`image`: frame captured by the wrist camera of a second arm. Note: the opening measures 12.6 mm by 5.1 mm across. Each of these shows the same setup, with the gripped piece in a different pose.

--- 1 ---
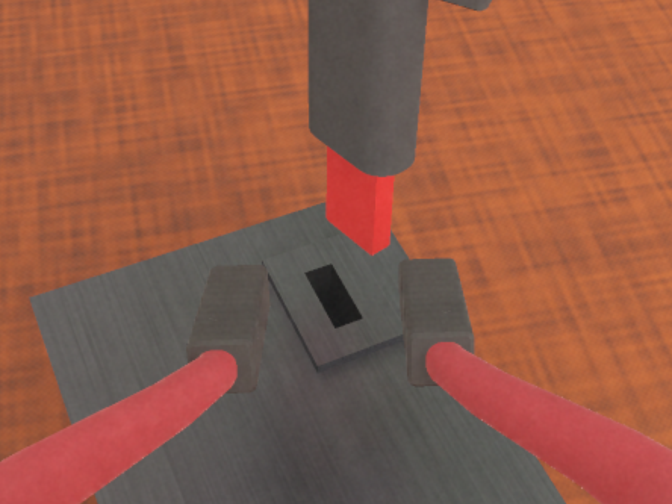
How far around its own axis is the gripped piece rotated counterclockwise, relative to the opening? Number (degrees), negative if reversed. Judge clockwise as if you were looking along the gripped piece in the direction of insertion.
+16
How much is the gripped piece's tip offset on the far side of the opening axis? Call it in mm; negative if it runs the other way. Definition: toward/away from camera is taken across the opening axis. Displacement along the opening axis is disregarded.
+2.1
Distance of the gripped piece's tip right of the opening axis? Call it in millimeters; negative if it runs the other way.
+3.6
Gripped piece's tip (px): (357, 233)
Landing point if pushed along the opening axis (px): (355, 285)
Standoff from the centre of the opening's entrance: 13.5 mm

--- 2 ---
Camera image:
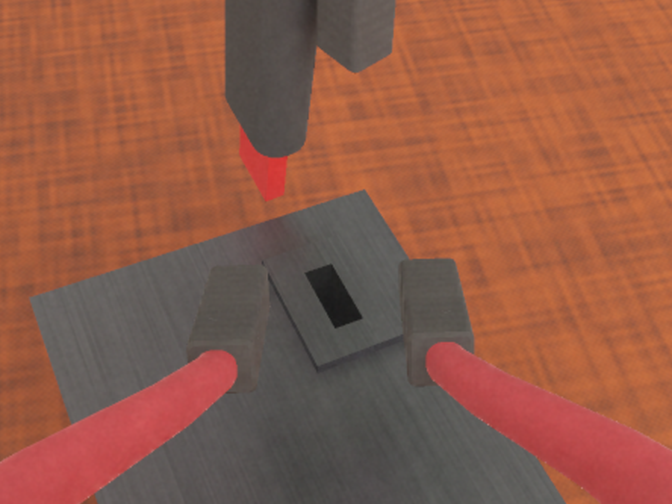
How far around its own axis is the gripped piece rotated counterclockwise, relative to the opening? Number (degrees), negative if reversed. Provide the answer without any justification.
+4
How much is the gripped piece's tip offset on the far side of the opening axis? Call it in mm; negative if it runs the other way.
+26.2
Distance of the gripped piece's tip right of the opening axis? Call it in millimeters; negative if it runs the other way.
-11.8
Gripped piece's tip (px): (261, 176)
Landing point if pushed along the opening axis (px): (261, 182)
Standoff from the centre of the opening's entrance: 1.5 mm

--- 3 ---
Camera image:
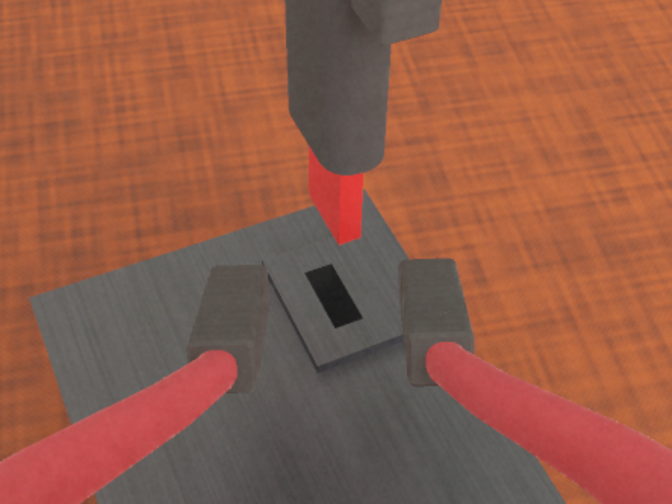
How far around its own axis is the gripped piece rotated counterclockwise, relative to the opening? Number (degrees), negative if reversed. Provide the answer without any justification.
0
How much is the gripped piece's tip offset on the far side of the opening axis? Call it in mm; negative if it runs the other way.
0.0
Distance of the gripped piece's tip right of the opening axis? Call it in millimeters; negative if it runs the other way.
0.0
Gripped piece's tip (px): (334, 217)
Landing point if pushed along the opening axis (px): (333, 295)
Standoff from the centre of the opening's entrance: 19.4 mm

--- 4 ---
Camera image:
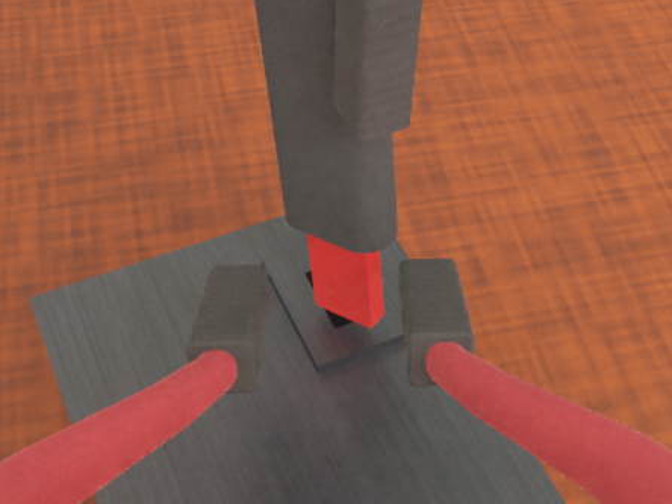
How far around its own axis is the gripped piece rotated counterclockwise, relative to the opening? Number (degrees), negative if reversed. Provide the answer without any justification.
+30
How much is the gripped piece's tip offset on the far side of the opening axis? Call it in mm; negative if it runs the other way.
-5.2
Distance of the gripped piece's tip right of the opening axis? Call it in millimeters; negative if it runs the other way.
+2.8
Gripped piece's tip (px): (349, 310)
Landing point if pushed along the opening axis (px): (349, 320)
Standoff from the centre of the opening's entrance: 2.8 mm

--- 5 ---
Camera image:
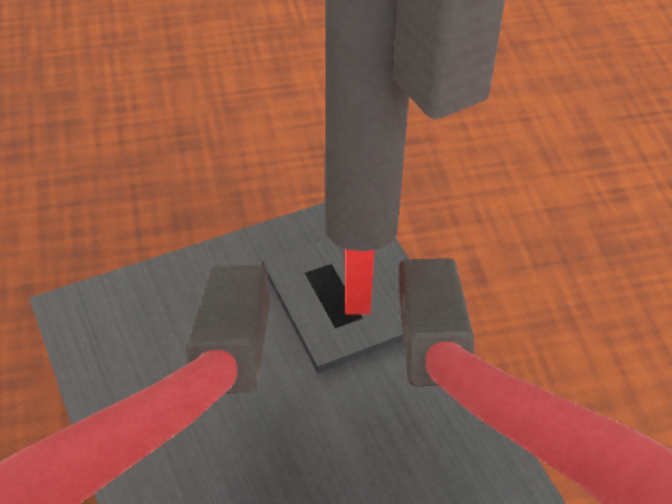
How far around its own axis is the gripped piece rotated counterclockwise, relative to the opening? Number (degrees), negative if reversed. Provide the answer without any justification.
-24
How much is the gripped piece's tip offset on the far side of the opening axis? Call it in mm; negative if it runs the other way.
-13.1
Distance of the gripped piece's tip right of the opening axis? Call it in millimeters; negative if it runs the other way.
+3.6
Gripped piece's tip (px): (357, 284)
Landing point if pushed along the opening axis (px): (353, 362)
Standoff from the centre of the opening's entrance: 20.0 mm

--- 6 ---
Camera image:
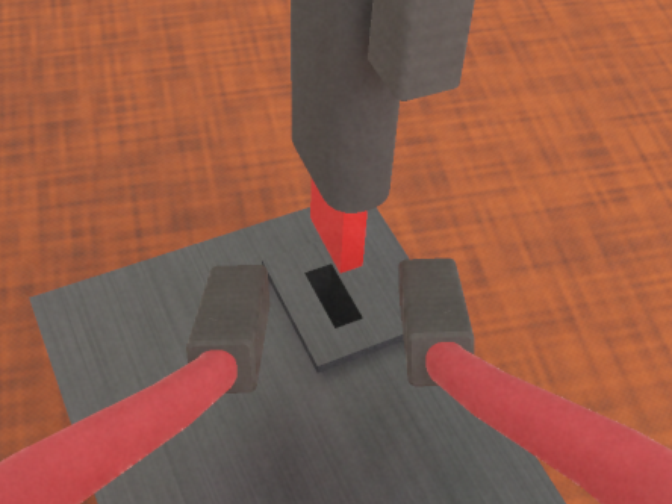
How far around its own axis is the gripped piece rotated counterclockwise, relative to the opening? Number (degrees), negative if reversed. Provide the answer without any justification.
0
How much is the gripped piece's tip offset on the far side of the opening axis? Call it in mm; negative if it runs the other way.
-5.5
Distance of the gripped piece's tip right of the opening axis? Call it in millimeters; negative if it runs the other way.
+0.3
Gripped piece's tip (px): (336, 243)
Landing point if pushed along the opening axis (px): (334, 322)
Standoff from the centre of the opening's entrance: 19.9 mm

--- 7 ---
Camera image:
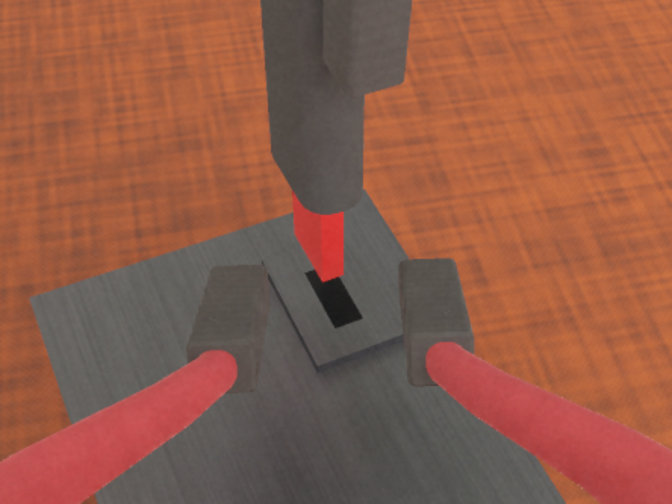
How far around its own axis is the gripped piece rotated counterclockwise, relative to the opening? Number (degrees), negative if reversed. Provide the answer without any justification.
0
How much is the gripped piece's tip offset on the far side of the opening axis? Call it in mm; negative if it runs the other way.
-1.2
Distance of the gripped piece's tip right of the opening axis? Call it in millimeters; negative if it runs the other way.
-2.4
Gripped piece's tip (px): (318, 255)
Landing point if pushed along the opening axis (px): (318, 300)
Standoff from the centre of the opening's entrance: 11.8 mm

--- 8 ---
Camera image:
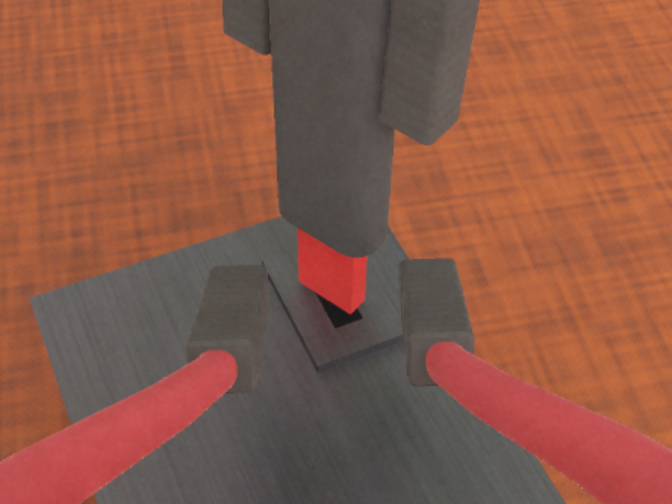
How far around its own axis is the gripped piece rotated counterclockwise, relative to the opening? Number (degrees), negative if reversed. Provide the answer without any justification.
+28
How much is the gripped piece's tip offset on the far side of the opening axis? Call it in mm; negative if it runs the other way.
+0.6
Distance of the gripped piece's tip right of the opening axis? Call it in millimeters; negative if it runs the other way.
-0.3
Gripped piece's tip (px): (331, 292)
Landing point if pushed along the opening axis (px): (331, 292)
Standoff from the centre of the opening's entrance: 0.2 mm
